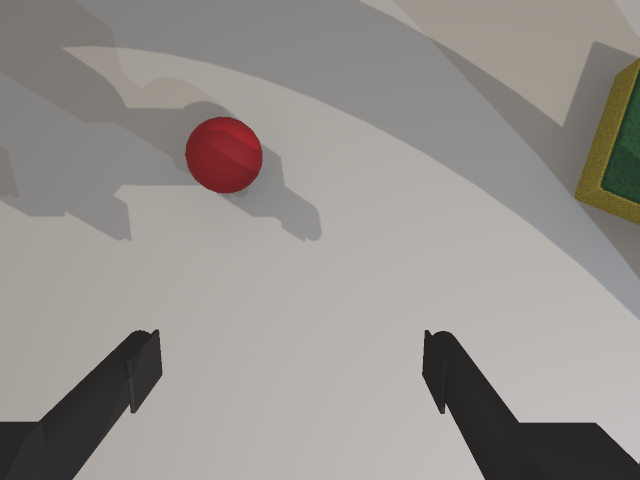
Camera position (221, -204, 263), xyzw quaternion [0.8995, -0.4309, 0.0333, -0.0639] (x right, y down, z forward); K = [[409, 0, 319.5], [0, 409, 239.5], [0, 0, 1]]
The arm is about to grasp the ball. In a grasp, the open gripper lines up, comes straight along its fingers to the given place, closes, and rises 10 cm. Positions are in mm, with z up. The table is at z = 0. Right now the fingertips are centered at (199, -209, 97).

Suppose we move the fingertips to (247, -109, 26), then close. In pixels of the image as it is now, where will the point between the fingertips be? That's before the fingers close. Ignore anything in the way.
(221, 164)

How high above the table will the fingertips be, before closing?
26 mm

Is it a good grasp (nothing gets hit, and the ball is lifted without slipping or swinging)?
Yes
